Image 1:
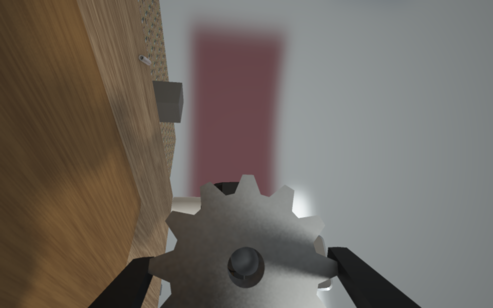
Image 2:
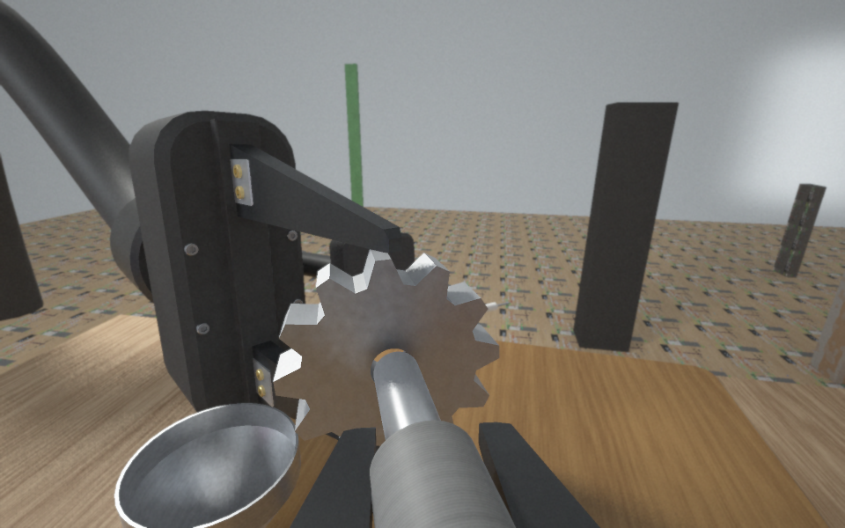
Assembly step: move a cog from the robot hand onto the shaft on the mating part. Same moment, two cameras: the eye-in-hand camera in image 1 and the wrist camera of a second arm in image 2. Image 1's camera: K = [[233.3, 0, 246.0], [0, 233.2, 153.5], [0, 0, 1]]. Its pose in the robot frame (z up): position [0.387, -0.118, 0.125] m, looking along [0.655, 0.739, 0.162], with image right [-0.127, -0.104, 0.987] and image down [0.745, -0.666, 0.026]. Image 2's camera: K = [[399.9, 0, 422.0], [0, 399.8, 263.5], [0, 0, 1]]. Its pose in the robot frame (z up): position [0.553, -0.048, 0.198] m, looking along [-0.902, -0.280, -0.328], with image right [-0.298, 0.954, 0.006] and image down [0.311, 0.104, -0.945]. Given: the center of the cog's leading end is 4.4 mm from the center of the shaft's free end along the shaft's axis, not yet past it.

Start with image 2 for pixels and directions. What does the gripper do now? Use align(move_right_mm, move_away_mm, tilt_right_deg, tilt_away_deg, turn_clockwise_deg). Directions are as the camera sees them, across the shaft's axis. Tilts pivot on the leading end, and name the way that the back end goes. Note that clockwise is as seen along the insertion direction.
align(0.6, -1.4, 0, 0, 0)
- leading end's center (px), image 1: (242, 261)
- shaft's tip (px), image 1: (245, 259)
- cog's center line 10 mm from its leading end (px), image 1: (245, 265)
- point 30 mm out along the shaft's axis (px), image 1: (255, 271)
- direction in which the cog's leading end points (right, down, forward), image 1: [-0.09, 0.32, 0.94]
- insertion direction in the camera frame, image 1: [-0.09, 0.32, 0.94]
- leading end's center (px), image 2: (392, 369)
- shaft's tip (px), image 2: (396, 372)
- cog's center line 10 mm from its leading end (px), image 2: (387, 351)
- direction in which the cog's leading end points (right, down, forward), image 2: [0.21, 0.25, -0.95]
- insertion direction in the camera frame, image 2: [0.21, 0.25, -0.95]
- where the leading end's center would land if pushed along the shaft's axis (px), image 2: (395, 378)
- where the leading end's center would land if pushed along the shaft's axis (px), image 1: (242, 260)
